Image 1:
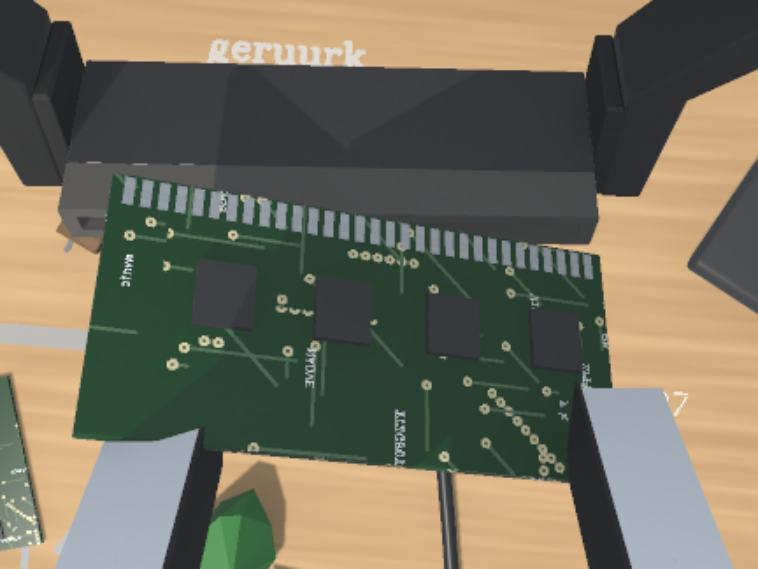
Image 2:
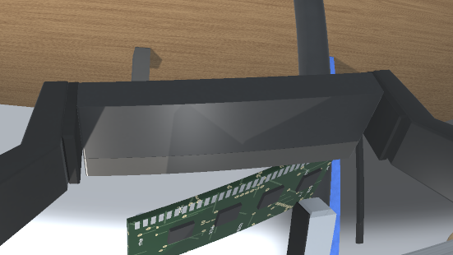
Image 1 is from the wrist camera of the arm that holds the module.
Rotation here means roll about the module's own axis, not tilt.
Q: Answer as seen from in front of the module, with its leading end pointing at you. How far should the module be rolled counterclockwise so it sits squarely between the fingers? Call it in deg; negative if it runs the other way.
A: -18
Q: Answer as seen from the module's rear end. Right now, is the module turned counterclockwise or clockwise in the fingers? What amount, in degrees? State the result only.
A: 18° clockwise
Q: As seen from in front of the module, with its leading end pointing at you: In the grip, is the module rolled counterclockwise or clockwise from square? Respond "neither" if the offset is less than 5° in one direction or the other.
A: counterclockwise
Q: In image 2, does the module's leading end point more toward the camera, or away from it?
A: toward
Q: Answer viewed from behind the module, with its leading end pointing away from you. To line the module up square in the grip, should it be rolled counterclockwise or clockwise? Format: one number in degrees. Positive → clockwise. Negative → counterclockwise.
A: -18
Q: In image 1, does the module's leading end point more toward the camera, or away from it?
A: away
